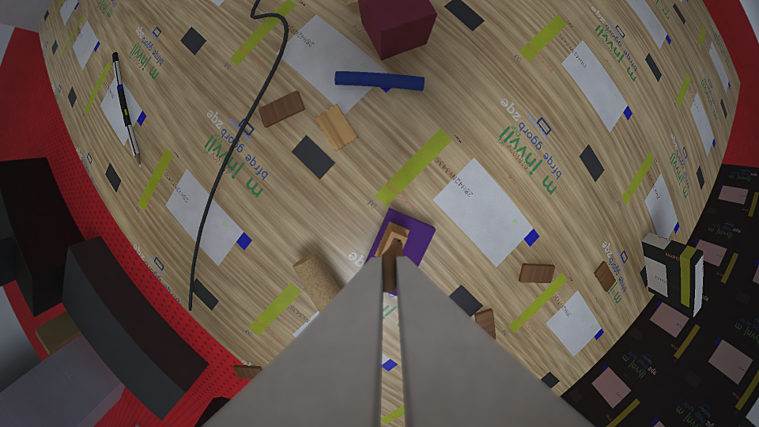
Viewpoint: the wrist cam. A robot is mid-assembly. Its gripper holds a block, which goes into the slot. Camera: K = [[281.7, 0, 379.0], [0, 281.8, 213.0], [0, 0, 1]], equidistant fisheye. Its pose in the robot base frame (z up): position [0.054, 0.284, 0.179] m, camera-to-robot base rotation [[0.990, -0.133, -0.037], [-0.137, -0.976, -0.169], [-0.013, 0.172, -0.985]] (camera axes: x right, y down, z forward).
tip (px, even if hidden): (398, 257)
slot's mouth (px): (392, 250)
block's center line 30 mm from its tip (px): (389, 272)
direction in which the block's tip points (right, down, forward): [0.19, -0.04, 0.98]
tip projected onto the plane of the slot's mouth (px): (395, 238)
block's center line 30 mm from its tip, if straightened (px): (401, 281)

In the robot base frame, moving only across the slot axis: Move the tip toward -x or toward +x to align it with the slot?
-x

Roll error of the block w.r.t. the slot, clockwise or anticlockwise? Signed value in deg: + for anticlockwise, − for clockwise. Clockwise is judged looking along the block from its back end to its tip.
25

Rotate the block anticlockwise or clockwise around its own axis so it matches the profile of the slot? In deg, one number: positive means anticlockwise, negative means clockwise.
-25

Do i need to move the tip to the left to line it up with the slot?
yes

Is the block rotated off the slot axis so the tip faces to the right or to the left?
right

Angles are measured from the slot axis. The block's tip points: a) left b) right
b

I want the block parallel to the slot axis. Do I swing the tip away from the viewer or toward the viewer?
toward

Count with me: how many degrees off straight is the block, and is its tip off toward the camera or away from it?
9 degrees, away from the camera.

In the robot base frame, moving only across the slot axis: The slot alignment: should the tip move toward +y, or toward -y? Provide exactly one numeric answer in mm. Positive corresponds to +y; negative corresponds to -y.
-7.6

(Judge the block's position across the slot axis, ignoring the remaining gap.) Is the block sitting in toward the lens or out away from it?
in

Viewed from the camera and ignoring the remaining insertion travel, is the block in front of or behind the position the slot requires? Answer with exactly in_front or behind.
in_front

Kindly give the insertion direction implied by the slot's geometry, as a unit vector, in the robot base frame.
[0.00, 0.00, -1.00]

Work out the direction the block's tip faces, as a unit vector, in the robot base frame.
[0.15, -0.15, -0.98]
